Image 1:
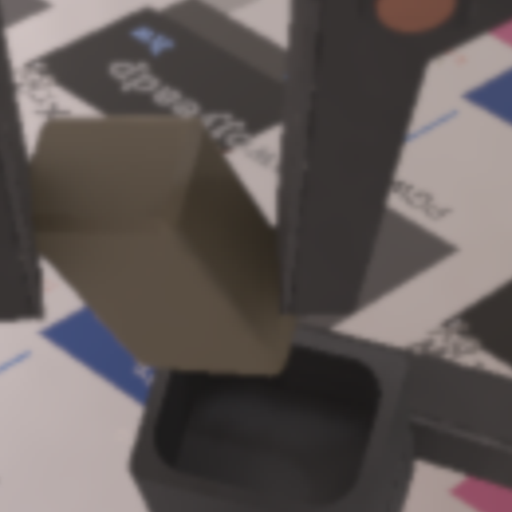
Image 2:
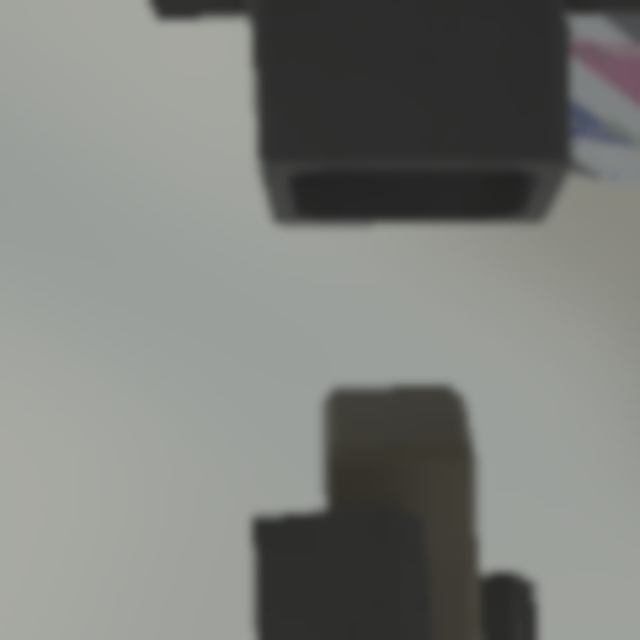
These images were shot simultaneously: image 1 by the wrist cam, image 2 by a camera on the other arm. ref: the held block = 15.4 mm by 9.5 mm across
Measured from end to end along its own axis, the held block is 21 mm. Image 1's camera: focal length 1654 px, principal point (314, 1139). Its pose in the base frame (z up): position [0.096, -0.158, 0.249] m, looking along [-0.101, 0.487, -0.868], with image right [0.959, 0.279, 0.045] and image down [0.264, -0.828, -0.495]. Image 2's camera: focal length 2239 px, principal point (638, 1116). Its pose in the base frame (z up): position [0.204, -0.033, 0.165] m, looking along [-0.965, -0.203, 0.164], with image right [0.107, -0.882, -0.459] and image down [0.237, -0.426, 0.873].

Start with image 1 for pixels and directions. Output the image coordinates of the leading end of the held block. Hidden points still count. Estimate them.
(224, 325)

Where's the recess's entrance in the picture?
(266, 415)

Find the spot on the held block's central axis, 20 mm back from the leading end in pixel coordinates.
(110, 179)

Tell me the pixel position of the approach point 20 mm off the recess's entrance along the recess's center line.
(237, 303)

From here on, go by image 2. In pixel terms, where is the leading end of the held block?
(395, 413)

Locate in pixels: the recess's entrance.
(412, 196)

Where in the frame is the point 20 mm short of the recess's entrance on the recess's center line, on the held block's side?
(427, 534)

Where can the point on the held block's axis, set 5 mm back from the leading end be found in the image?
(399, 491)

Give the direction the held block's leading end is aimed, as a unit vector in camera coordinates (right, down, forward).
[0.01, -0.84, -0.54]

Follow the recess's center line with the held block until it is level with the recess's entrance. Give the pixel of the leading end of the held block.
(385, 203)

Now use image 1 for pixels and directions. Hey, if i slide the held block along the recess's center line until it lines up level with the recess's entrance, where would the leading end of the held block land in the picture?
(244, 392)

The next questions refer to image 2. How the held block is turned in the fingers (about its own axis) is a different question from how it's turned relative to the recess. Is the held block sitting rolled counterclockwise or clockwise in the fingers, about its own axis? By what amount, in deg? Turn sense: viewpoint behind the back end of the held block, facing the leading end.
clockwise, 21 degrees

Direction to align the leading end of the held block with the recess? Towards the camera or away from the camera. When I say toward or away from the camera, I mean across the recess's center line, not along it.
towards

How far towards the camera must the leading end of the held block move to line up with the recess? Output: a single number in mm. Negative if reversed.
2.7

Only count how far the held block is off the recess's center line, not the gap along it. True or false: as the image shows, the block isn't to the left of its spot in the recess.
False

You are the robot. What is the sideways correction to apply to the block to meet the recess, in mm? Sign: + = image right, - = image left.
+1.7 mm

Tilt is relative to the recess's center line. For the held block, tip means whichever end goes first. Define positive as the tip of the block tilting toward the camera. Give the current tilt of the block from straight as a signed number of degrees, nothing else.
19
